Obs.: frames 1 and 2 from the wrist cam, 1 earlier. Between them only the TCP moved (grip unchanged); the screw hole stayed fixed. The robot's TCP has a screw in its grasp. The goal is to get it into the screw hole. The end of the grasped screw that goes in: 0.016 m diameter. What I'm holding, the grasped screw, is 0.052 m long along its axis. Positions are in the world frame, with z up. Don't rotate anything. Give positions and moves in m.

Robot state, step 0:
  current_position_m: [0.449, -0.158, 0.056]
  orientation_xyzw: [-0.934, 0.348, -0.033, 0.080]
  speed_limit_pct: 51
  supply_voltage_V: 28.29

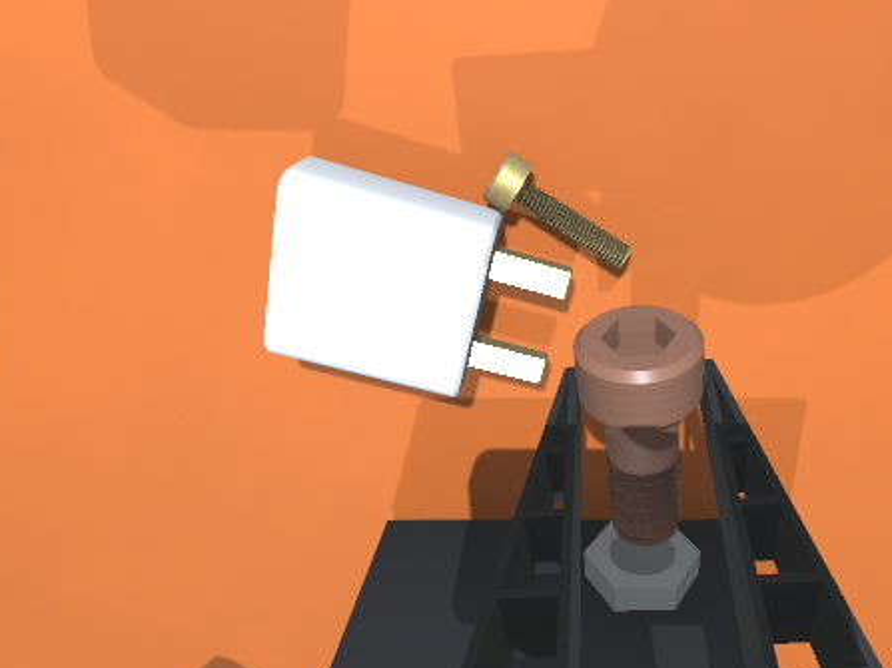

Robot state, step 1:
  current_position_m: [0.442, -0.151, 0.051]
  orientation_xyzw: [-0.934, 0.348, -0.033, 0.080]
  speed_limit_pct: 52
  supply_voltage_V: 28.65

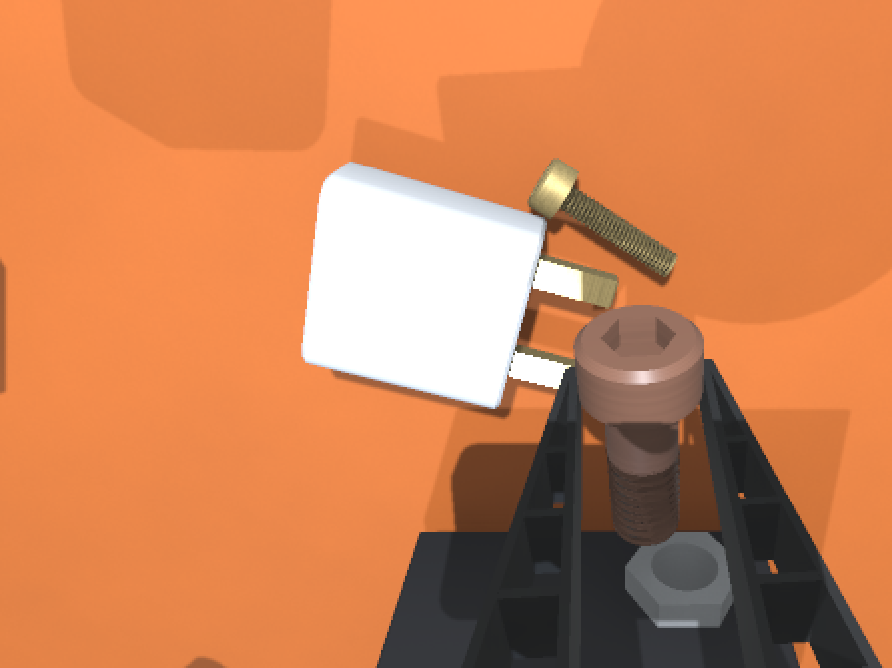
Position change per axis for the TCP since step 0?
[-0.007, 0.007, -0.005]
